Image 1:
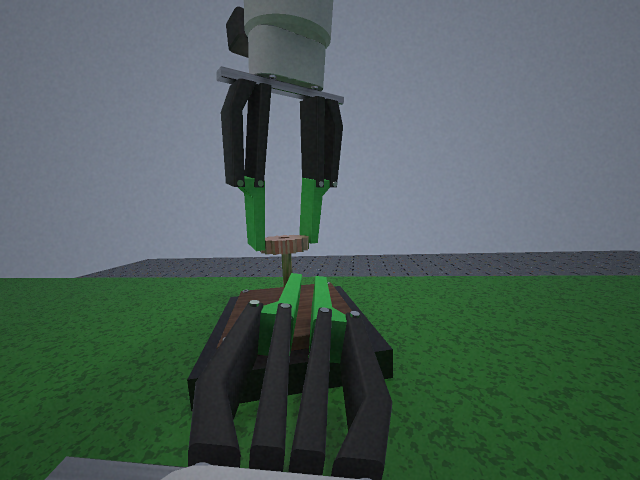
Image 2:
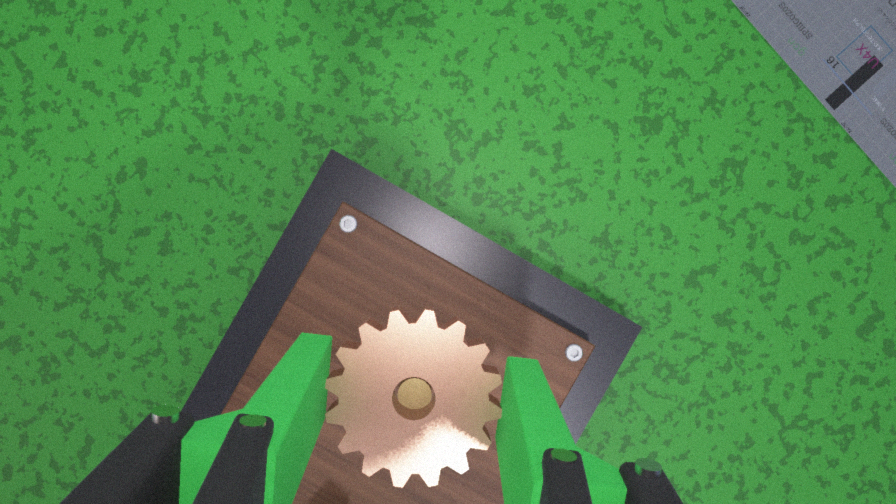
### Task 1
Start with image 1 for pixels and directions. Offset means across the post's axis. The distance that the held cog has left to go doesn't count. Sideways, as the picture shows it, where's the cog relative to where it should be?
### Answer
Too far left
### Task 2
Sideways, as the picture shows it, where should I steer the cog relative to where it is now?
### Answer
Further right
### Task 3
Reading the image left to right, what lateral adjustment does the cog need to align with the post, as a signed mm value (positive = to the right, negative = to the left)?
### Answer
+1 mm
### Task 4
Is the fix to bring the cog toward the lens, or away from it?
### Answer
Toward the lens, 2 mm.
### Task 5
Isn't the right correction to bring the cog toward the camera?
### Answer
Yes
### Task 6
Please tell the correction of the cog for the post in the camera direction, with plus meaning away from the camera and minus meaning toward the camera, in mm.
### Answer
-2 mm
